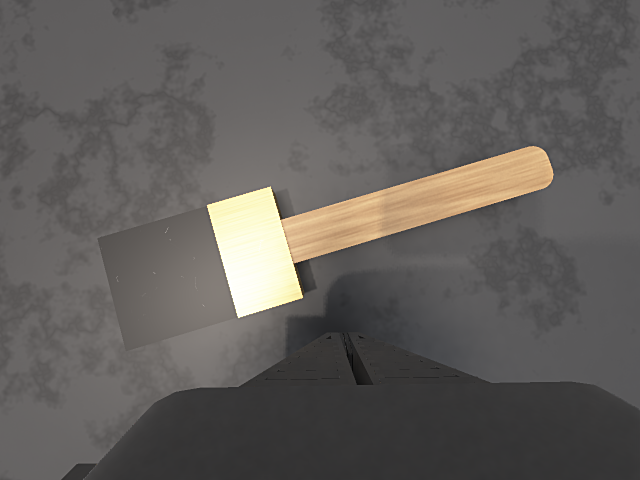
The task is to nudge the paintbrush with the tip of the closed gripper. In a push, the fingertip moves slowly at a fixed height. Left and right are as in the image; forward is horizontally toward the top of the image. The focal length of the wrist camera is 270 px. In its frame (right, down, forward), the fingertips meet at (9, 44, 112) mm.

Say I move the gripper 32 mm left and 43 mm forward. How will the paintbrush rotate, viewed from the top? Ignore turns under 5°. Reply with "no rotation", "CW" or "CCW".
CW
